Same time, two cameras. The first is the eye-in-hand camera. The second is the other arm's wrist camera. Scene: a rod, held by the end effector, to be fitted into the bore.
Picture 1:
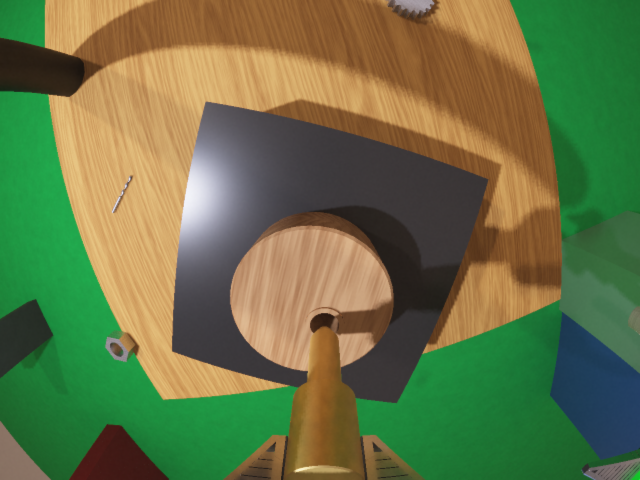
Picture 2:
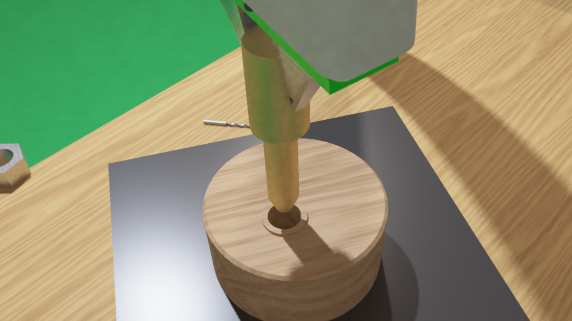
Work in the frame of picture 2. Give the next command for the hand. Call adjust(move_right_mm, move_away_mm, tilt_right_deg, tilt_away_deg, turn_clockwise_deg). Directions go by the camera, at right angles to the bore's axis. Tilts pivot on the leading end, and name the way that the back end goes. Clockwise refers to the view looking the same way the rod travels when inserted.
adjust(0.0, 0.0, 0, 0, 0)
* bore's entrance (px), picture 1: (324, 325)
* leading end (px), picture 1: (324, 332)
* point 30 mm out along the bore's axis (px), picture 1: (324, 355)
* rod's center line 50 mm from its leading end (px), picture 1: (324, 391)
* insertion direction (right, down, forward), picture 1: [0.00, -0.24, 0.97]
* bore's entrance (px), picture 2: (284, 215)
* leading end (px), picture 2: (283, 206)
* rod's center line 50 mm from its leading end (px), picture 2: (280, 133)
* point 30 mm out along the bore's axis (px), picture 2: (282, 176)
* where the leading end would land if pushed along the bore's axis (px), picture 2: (284, 215)
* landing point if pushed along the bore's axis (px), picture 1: (324, 325)
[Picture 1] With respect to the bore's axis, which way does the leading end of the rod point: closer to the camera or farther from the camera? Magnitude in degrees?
0°
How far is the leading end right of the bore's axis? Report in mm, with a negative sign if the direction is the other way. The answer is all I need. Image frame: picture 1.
0
